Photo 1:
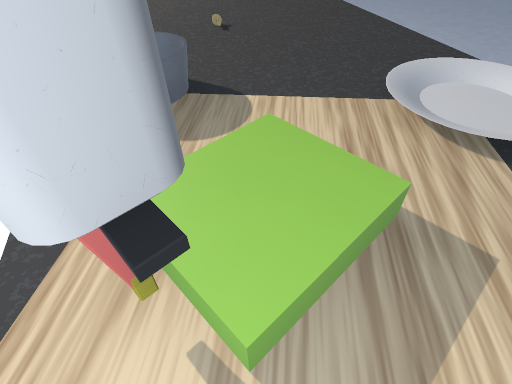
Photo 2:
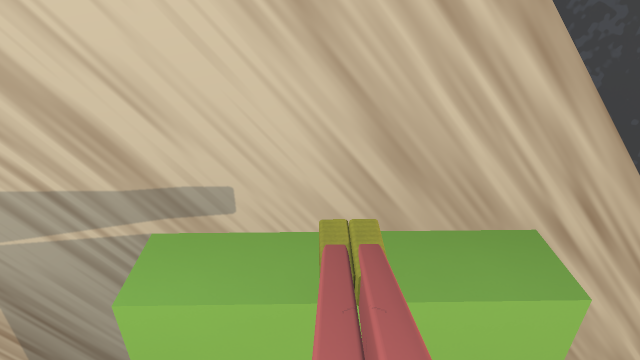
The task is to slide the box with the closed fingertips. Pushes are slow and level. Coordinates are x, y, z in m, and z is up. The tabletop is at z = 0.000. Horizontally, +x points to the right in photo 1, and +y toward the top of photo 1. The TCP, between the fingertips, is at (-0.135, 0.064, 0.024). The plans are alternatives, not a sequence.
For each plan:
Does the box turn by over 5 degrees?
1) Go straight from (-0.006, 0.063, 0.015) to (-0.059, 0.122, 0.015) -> No
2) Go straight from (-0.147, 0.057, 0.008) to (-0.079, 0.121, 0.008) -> No
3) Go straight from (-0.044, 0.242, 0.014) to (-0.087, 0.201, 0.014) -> Yes
